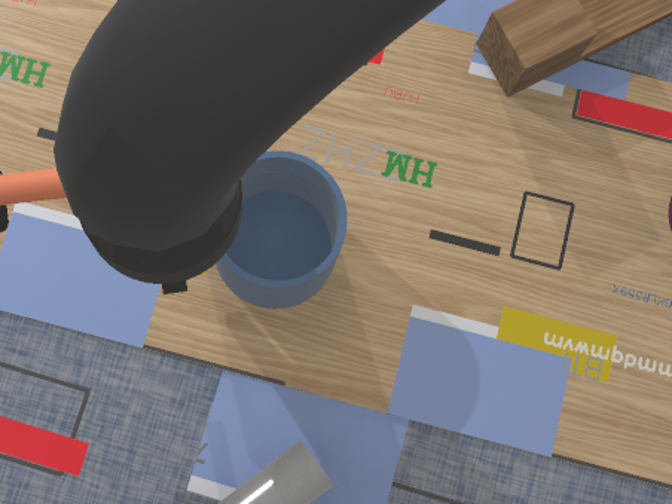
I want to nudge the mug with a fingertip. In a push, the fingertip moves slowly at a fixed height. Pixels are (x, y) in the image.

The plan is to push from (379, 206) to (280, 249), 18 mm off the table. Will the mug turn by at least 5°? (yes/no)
yes

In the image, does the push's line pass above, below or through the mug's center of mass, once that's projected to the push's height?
Below it

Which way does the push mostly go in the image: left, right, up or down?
left
